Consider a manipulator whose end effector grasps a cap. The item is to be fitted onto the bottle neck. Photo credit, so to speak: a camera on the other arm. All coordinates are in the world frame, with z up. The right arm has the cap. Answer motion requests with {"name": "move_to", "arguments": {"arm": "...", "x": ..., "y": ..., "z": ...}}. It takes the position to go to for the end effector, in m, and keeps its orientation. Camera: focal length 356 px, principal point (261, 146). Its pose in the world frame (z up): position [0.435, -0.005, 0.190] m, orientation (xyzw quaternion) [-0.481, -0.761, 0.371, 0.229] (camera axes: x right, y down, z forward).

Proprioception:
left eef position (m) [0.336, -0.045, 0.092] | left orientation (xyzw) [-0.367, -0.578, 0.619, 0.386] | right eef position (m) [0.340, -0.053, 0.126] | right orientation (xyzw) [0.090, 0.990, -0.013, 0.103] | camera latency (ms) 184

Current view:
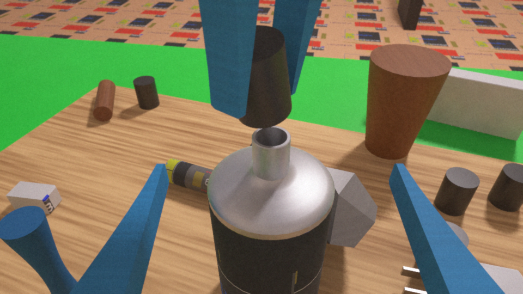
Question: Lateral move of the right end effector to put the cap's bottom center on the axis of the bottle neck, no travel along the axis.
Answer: {"name": "move_to", "arguments": {"arm": "right", "x": 0.341, "y": -0.050, "z": 0.126}}
